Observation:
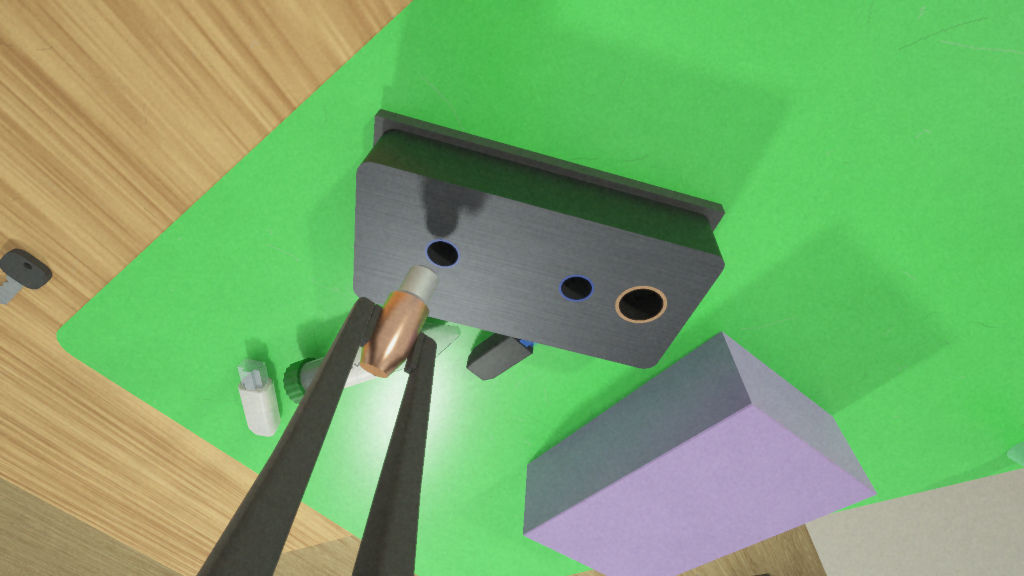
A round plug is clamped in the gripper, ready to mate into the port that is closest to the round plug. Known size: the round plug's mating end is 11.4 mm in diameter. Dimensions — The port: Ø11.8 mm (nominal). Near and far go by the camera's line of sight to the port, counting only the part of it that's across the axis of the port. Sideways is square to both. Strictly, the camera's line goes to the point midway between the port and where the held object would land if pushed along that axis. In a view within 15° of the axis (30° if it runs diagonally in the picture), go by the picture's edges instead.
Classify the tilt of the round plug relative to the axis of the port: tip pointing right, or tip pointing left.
Right

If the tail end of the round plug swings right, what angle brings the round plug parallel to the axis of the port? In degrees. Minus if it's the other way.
+7

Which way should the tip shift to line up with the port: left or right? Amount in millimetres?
3 mm right

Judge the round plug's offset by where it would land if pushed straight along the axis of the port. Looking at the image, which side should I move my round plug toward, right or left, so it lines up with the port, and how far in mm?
Right, 3 mm

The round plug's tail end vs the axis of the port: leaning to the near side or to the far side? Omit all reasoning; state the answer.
Far side

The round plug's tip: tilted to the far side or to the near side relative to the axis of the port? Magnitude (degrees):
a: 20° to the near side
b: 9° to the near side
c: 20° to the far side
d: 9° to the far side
a
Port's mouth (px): [442, 253]
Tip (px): [426, 271]
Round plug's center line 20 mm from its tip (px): [401, 318]
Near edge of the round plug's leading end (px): [427, 266]
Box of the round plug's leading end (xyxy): [416, 264, 436, 278]
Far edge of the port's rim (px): [438, 265]
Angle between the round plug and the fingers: 29°
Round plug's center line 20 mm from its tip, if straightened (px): [411, 310]
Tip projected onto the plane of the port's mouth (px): [433, 253]
